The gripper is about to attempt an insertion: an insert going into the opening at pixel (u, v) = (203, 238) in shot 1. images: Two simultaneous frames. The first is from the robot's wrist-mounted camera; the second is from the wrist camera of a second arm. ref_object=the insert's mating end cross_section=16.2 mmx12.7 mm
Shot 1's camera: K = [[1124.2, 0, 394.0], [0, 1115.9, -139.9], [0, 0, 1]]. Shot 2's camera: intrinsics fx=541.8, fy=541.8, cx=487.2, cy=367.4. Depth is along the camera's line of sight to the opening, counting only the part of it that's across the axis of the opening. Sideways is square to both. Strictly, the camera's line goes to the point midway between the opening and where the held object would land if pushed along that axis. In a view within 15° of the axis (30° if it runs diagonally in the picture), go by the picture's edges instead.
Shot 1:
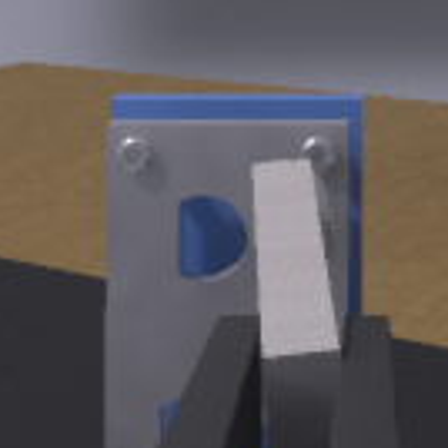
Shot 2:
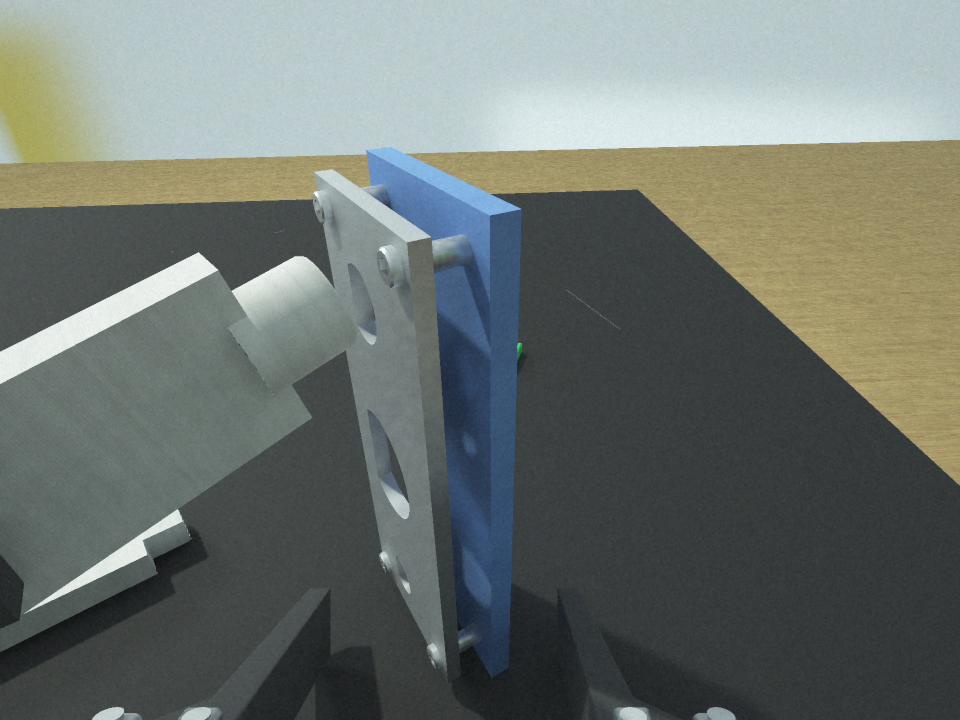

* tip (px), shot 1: [281, 198]
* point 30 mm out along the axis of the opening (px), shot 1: [172, 298]
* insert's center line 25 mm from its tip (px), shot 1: [289, 280]
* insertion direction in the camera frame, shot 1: [0.00, 0.02, 1.00]
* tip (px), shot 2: [328, 299]
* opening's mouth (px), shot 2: [360, 304]
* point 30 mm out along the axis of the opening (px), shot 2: [195, 346]
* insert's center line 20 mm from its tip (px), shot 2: [210, 369]
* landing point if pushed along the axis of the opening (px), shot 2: [384, 286]
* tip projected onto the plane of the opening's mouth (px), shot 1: [286, 184]

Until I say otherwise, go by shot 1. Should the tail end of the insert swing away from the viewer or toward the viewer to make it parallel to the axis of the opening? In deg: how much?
toward, 9.7°

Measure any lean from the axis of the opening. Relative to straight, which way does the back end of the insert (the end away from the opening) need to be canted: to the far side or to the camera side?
Camera side

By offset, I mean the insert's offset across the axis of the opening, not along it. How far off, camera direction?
16 mm too close to the camera.

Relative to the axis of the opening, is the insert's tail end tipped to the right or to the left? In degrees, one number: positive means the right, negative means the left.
13.5
